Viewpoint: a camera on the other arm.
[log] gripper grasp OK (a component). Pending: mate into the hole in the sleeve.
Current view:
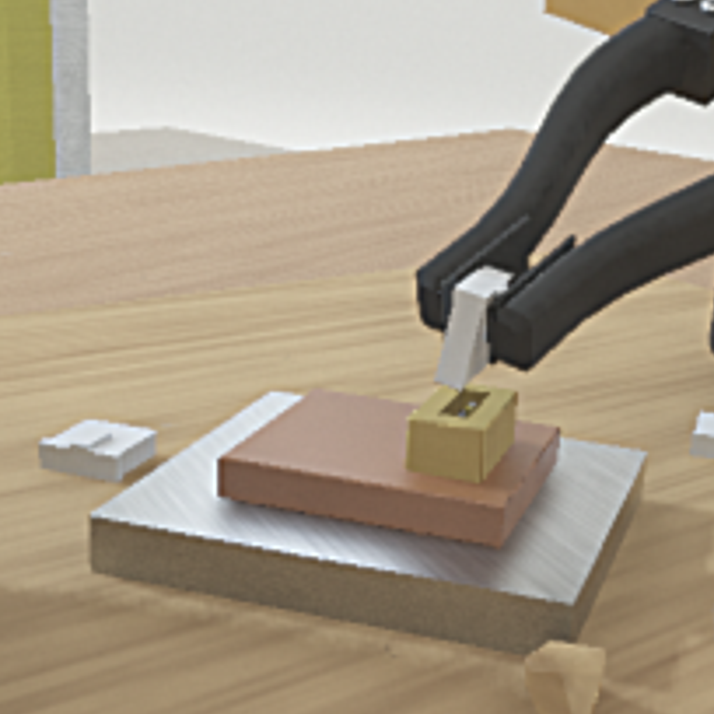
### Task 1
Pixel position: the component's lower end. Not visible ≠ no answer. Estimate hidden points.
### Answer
(460, 374)
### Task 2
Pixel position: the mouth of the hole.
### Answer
(465, 403)
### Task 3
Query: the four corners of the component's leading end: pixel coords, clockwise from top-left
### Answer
(433, 382), (460, 358), (486, 367), (461, 392)
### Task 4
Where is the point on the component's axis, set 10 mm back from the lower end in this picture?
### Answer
(474, 321)
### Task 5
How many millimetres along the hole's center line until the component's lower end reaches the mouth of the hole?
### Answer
6 mm
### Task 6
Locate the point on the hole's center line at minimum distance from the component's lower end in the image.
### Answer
(467, 369)
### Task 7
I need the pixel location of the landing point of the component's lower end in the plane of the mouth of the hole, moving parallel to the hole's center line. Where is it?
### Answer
(458, 409)
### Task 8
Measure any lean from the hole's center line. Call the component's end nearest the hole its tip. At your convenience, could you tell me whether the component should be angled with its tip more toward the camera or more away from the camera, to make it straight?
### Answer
Toward
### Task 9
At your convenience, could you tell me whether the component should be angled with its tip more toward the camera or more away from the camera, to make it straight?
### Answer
Toward
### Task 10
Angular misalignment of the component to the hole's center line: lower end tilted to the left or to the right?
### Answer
left
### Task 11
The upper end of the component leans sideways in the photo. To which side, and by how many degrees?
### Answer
Right, 9.7°
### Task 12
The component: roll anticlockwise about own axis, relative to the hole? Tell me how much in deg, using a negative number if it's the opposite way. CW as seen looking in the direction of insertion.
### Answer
-0.6
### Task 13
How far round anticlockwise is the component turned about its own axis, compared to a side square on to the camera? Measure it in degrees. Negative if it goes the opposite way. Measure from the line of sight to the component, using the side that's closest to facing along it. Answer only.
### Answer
-12.1
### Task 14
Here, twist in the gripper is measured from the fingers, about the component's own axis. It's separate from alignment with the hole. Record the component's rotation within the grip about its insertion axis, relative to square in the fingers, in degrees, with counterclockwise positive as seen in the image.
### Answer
+18.7°
